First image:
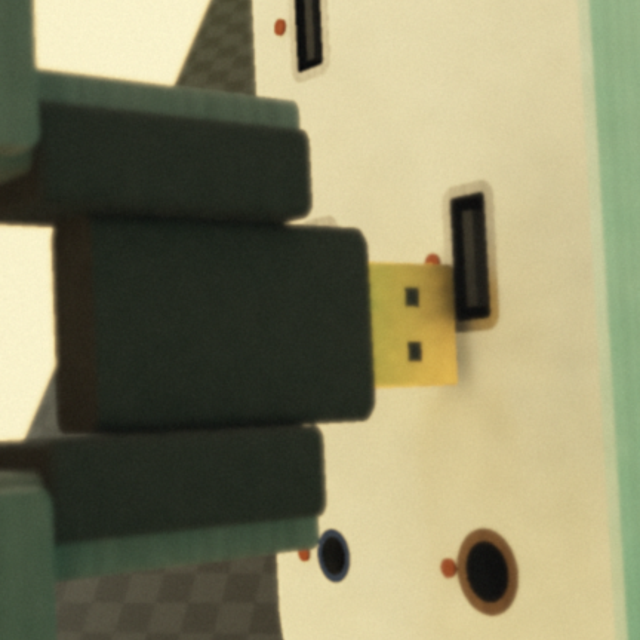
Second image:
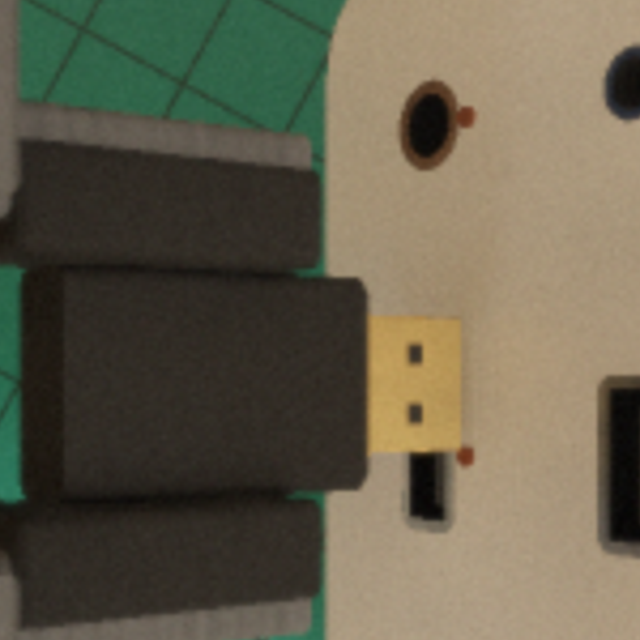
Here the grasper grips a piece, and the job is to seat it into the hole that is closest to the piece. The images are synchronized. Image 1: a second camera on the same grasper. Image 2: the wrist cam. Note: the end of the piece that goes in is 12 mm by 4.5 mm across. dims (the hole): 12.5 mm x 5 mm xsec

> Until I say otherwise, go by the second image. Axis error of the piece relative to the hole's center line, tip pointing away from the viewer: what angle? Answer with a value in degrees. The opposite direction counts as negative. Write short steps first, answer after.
If it were straight, the piece would be seen about 47° from end-on
It's seen about 47° from end-on
Its rear end leans 47 - 47 = 0°
Final answer: 0
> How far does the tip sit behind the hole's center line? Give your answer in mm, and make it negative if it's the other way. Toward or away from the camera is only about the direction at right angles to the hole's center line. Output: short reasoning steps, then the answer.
The second image: tip at [446, 383], hole at [428, 453]
The first image: tip at [440, 326], hole at [470, 257]
Let g be the gap along the axis, d the offset away from the second image's camera, and s the offset downward in the second image
s ≈ -6.5 mm
In the second image it looks -1.9 mm out along the axis: 0.74 g + 0.67 d + 0.02 s = -1.9
In the first image it looks 2.6 mm out along the axis: 0.72 g - 0.68 d + 0.12 s = 2.6
Solving: g = 1.1 mm, d = -3.8 mm
Final answer: -3.8
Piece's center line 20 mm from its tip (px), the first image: [280, 326]
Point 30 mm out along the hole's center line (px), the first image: [216, 246]
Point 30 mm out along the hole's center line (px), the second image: [155, 463]
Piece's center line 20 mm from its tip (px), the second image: [269, 383]
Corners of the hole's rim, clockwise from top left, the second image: [410, 387], [446, 387], [446, 522], [410, 518]
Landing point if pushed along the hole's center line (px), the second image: [454, 384]
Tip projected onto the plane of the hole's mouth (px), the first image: [448, 326]
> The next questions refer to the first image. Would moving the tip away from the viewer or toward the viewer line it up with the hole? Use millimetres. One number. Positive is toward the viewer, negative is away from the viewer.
2.9
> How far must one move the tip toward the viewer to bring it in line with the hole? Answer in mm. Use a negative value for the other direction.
2.9
